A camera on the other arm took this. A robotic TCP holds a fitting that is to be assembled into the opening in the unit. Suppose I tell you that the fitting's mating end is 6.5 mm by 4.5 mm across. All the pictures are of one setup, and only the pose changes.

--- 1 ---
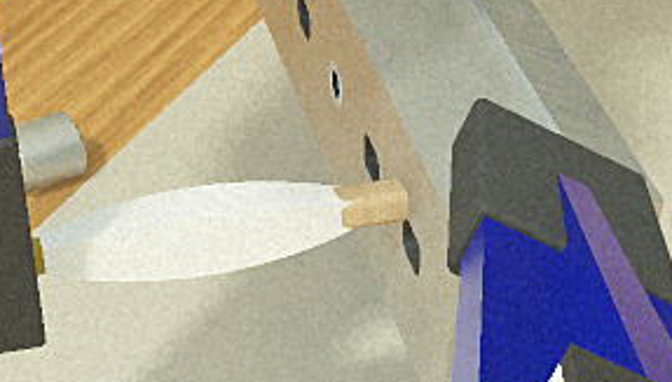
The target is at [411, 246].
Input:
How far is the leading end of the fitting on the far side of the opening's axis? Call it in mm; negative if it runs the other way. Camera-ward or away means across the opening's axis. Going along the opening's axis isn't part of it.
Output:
0.3
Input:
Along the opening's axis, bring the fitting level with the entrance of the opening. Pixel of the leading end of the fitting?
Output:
[403, 198]

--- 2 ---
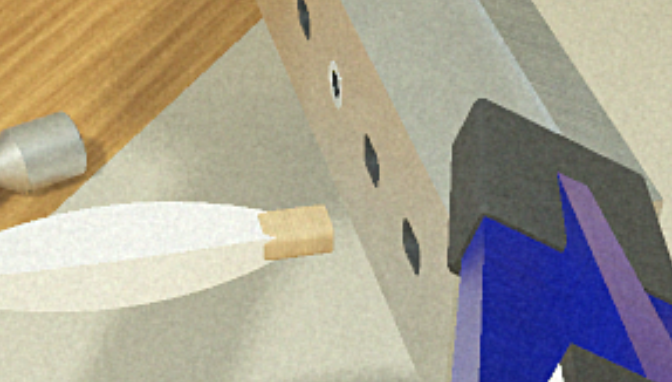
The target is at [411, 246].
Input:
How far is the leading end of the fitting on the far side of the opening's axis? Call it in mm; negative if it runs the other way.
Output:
-3.1
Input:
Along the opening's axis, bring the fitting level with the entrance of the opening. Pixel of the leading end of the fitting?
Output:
[412, 215]

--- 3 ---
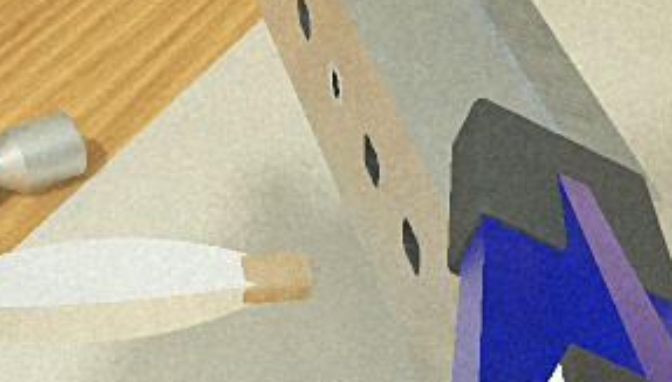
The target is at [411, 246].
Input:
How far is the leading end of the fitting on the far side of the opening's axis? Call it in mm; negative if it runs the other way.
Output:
5.4
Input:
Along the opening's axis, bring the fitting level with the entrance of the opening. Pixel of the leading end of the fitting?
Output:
[403, 259]

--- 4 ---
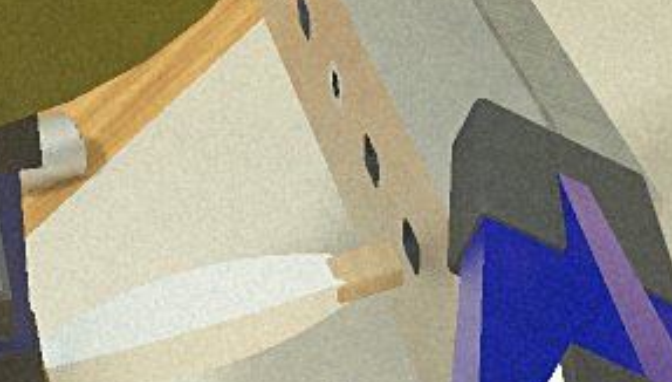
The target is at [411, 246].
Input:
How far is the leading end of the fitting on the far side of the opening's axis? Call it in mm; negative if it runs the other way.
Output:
0.6
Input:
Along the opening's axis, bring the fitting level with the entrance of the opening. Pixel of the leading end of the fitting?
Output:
[412, 259]

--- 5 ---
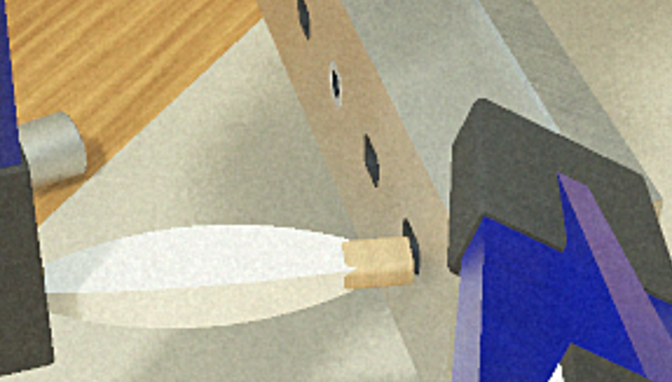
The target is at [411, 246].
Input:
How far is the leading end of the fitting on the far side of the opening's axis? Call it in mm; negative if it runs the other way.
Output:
-0.7
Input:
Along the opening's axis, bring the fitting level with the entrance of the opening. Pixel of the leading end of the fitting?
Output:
[414, 259]

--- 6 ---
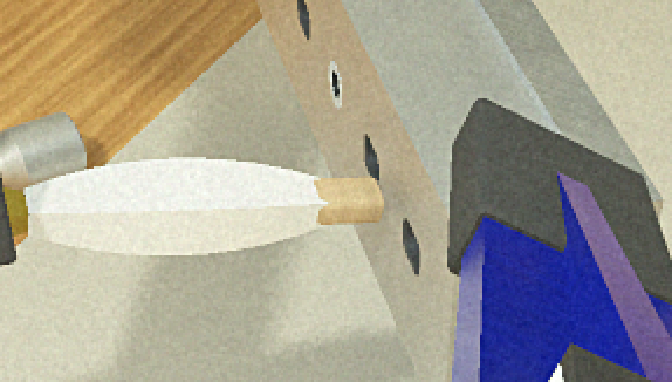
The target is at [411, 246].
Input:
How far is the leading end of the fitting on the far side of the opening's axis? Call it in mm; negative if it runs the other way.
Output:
9.2
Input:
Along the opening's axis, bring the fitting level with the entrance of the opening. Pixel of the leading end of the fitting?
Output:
[387, 198]
